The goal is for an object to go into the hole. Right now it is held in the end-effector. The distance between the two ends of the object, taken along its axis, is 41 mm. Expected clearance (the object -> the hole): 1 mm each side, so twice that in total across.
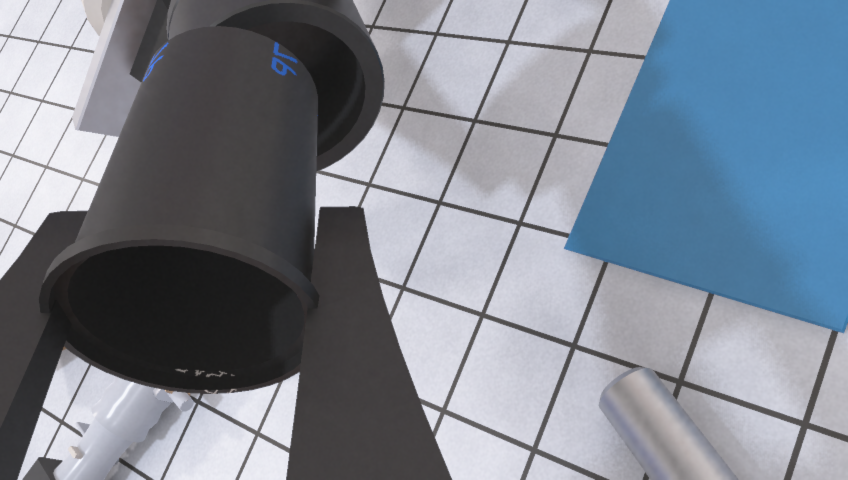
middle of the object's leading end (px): (233, 96)
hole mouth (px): (284, 98)
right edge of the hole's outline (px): (364, 80)
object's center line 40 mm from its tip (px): (187, 322)
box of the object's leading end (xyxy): [146, 26, 317, 156]
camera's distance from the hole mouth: 13.5 cm
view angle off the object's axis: 42 deg
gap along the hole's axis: 7.1 mm
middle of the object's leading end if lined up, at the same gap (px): (291, 122)
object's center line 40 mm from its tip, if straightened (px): (274, 285)

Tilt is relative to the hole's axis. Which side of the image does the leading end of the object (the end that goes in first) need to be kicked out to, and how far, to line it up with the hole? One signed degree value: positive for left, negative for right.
16°

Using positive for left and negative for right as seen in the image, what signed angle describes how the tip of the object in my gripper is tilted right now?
-16°

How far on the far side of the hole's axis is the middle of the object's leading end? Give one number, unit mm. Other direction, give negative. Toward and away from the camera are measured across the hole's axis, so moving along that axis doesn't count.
-6.7

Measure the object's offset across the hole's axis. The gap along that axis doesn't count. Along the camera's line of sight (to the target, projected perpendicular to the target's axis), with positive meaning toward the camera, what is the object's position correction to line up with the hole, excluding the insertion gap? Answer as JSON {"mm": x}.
{"mm": -6.7}

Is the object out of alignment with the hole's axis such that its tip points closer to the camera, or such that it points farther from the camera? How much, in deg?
closer, 6 deg
